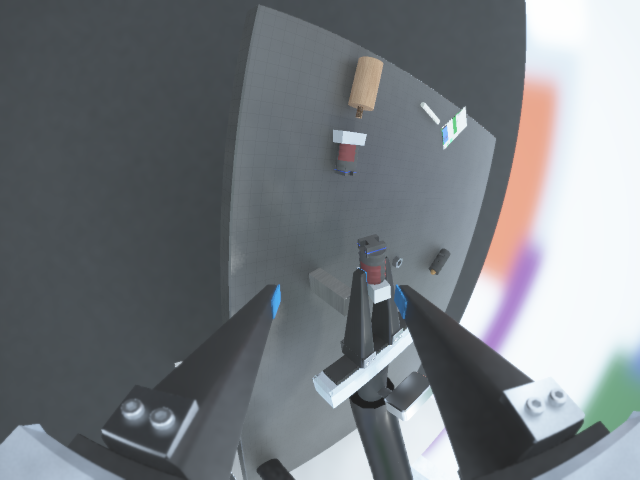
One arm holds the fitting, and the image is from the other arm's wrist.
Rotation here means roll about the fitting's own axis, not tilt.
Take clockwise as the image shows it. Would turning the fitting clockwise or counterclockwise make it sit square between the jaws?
Counterclockwise

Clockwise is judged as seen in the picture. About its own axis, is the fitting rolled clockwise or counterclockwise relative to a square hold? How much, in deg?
Clockwise, 20°

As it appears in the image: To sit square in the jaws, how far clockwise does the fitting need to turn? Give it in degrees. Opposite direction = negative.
-20

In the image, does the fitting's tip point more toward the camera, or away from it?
Toward

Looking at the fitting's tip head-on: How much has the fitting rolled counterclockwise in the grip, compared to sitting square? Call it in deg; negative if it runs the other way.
-20
